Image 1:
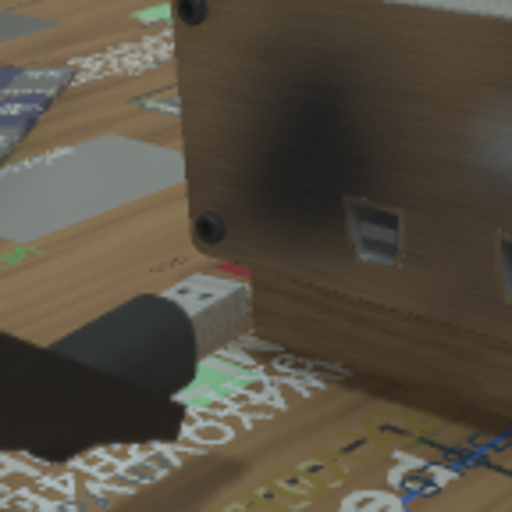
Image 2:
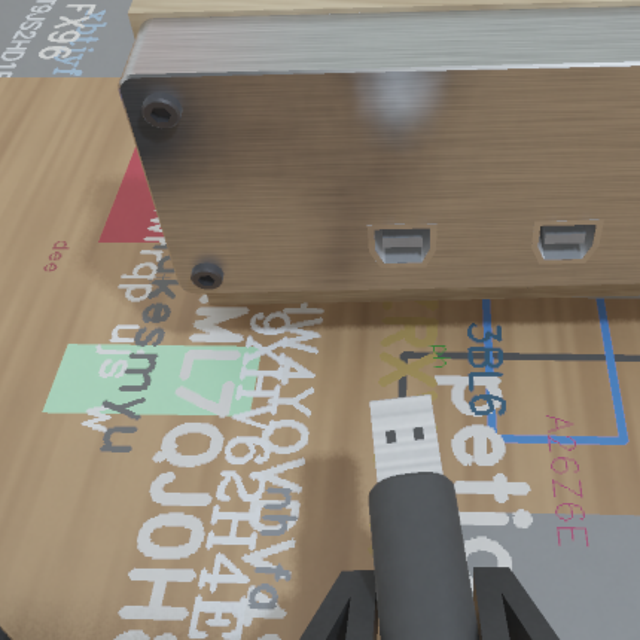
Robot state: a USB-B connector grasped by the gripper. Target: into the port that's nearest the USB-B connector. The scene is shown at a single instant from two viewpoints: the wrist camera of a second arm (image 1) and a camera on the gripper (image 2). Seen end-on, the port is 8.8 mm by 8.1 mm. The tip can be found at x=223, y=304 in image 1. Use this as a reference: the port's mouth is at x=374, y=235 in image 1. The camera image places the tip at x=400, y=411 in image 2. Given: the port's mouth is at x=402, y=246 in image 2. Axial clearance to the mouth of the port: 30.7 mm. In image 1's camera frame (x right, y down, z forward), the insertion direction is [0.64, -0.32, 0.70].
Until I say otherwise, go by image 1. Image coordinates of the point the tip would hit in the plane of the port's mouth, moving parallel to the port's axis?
x=371, y=229

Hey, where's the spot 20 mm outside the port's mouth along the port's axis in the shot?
x=282, y=282

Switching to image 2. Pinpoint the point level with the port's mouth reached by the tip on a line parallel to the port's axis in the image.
x=398, y=243

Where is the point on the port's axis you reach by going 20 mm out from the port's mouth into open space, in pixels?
x=404, y=349

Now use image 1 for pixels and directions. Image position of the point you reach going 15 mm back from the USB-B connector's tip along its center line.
x=149, y=348

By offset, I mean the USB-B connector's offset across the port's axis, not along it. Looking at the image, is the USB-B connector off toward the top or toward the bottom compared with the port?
It's off toward the top of the image.

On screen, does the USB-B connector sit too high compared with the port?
Yes

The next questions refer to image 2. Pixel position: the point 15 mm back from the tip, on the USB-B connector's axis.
x=414, y=519

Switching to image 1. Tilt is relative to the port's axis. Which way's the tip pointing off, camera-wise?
Away from the camera.

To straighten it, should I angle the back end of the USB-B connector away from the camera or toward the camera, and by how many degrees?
Away from the camera, 5 degrees

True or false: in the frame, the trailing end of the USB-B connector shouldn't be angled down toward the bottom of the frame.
True
